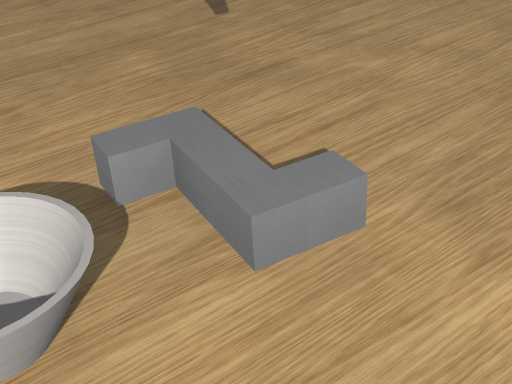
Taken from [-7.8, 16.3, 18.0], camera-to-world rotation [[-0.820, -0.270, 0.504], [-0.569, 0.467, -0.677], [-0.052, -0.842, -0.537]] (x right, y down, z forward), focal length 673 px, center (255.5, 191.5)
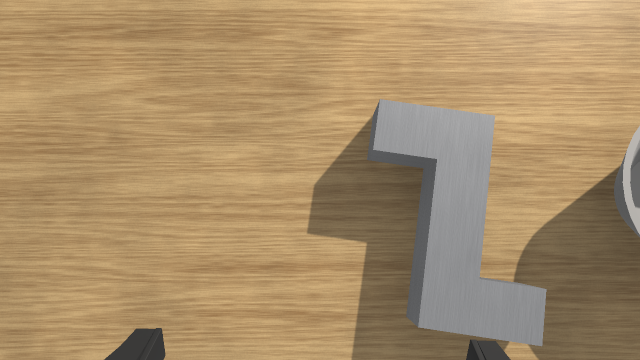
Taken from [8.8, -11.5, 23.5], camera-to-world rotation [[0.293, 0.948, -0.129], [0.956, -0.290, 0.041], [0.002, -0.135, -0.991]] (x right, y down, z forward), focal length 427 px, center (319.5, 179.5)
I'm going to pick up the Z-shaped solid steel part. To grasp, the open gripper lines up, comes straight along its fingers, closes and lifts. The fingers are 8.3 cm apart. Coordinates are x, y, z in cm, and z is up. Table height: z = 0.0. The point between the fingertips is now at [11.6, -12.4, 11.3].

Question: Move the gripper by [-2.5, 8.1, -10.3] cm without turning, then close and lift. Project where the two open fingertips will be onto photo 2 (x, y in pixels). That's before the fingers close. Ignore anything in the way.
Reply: [371, 200] and [527, 205]

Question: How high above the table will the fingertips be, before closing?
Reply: 1.0 cm

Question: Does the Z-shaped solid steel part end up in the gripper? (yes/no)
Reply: yes
